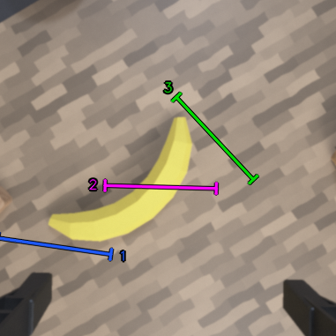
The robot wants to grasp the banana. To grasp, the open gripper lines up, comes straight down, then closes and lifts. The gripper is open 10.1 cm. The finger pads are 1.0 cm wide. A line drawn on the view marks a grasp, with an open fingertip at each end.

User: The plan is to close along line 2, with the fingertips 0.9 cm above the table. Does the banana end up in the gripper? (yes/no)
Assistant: yes
